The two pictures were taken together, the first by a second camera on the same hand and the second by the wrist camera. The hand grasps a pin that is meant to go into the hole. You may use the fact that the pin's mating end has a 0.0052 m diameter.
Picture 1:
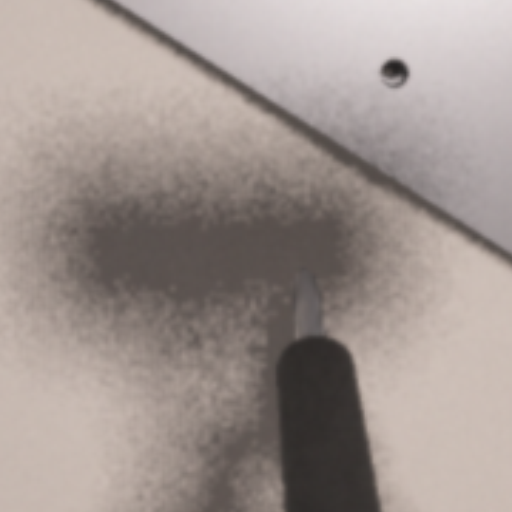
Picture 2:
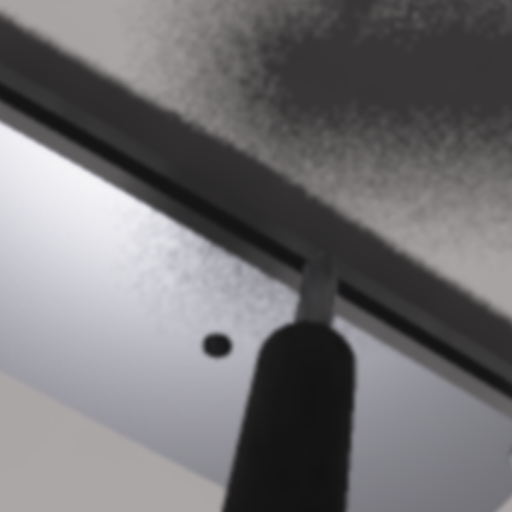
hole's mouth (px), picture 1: (394, 73)
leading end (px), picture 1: (303, 269)
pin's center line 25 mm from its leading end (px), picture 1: (310, 328)
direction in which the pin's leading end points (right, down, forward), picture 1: [-0.08, -0.49, 0.87]
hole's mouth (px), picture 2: (217, 345)
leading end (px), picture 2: (323, 253)
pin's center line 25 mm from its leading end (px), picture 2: (313, 319)
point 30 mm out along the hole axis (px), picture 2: (208, 445)
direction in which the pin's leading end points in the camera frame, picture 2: [0.11, -0.46, 0.88]
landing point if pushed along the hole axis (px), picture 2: (320, 185)
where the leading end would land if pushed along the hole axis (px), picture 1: (307, 237)

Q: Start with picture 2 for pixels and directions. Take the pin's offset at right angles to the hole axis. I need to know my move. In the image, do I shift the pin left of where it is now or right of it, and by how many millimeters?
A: Left of it, 17 mm

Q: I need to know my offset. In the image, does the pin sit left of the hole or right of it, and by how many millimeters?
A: Right of it, 17 mm

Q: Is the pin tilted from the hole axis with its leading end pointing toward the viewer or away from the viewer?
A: away

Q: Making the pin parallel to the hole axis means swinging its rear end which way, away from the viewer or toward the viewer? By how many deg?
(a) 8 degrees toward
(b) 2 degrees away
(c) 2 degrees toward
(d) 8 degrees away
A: d

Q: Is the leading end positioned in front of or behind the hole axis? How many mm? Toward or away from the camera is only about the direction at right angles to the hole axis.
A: 33 mm in front

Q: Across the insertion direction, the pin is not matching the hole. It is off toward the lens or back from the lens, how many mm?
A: Toward the lens, 33 mm.
